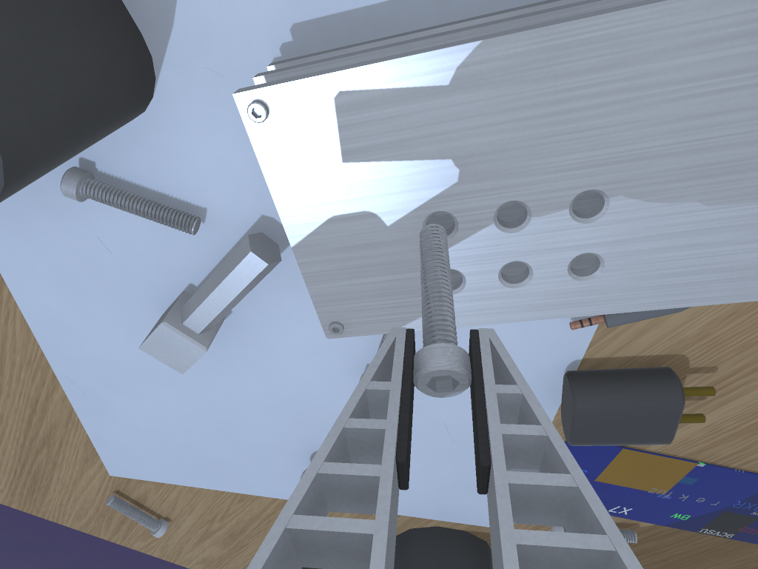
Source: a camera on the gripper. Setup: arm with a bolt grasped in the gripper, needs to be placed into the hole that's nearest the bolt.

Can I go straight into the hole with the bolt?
No. Tilt the bolt's tail end 3 degrees left and 8 degrees to the near side, pivoting on its tip. Shift the bolt 2 mm right and 2 mm to the far side. Then guide it straight in.
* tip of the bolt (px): x=433, y=233
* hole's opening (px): x=440, y=226
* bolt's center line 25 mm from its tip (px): x=437, y=297
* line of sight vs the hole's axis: 30 degrees
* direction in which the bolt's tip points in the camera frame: [0.04, -0.71, 0.70]
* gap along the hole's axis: 8 mm
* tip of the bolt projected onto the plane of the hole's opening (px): x=433, y=220
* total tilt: 9 degrees
